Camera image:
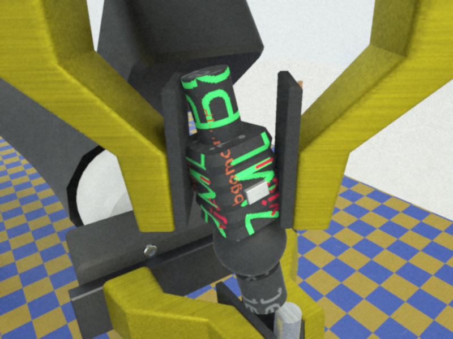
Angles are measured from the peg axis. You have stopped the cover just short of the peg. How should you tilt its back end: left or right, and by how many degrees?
Right, 13°

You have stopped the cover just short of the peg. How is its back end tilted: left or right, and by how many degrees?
Left, 13°

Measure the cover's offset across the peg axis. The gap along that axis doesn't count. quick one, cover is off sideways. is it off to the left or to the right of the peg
to the left

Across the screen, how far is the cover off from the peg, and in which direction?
6 mm to the left

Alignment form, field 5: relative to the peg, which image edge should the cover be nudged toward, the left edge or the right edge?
Right edge
